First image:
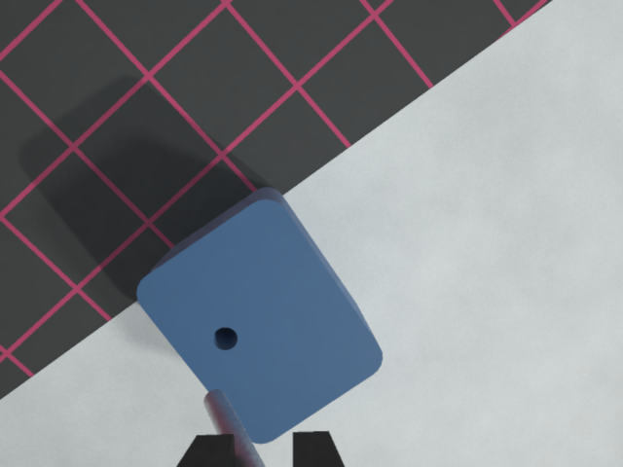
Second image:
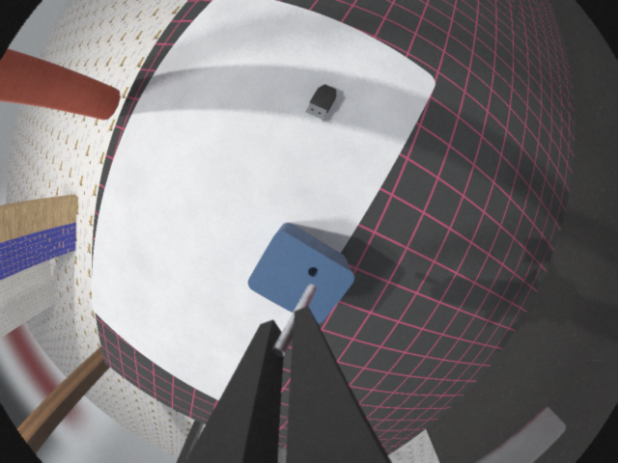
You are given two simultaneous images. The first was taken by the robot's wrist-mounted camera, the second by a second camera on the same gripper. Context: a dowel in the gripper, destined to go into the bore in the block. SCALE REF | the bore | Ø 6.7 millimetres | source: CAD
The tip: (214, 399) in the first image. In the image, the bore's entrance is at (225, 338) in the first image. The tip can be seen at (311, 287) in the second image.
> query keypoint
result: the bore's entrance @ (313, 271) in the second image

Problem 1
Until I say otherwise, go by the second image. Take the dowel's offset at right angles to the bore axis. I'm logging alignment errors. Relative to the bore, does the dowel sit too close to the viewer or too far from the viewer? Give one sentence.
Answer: It sits too close to the viewer.
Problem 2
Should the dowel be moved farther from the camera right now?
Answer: Yes
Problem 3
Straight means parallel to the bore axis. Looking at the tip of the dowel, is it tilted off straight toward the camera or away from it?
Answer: Toward
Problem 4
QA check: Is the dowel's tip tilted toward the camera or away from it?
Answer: The tip is tilted 9° toward the camera.
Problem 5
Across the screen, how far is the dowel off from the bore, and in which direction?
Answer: 1 mm to the left
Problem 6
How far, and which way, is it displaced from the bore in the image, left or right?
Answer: 1 mm left
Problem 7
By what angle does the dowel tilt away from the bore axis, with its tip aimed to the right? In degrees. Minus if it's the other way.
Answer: 17
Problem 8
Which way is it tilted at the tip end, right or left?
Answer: right
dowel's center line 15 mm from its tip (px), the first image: (231, 433)
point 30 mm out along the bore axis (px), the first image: (213, 391)
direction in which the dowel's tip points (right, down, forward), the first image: [-0.40, -0.14, 0.91]
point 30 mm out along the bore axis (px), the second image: (314, 293)
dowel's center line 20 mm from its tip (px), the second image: (299, 312)
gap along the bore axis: 28 mm
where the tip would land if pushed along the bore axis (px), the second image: (311, 268)
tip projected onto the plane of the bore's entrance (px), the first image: (225, 347)
